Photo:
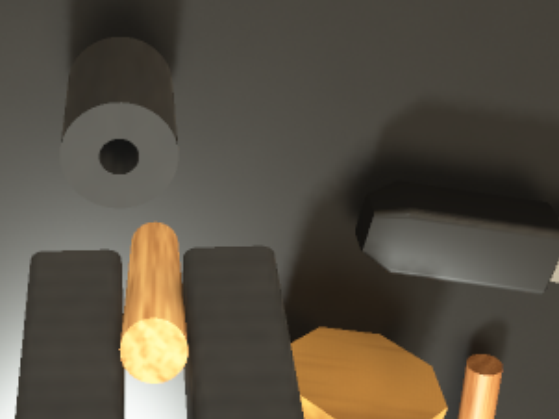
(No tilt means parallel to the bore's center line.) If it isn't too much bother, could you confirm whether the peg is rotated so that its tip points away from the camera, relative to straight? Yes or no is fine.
Yes
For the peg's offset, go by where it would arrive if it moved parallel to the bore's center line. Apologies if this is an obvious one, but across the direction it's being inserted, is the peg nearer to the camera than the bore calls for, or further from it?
nearer
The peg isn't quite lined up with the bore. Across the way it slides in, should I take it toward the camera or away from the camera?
away
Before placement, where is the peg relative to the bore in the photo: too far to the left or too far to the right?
It's too far to the right.
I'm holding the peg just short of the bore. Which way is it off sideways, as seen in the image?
Right.
